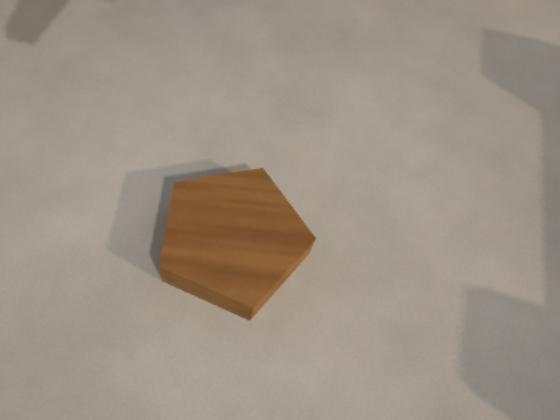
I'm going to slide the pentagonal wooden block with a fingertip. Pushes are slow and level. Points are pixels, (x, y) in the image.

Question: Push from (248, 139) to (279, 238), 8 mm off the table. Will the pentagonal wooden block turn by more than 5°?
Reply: Yes.
